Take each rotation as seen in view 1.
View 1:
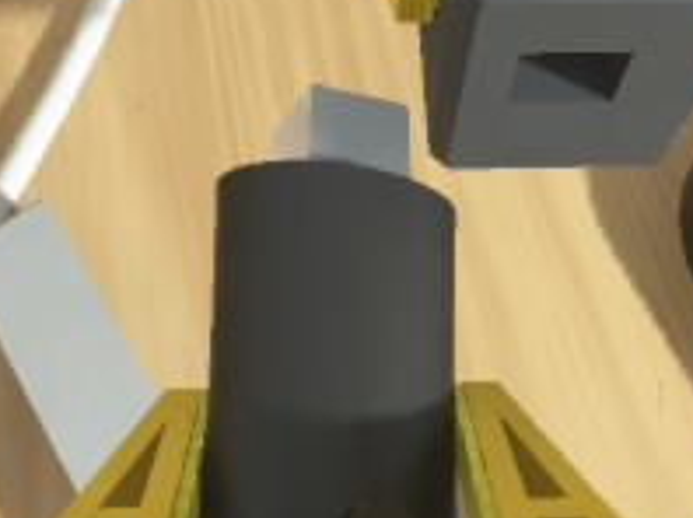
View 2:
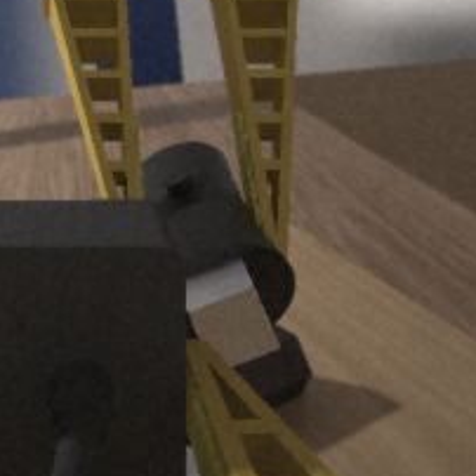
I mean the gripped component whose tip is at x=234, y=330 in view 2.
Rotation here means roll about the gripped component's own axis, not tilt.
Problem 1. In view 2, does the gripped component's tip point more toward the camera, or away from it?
Toward

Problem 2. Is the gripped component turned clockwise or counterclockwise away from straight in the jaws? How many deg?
Clockwise, 24°

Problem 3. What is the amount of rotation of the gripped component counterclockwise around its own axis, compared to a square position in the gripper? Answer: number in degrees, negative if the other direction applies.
-24
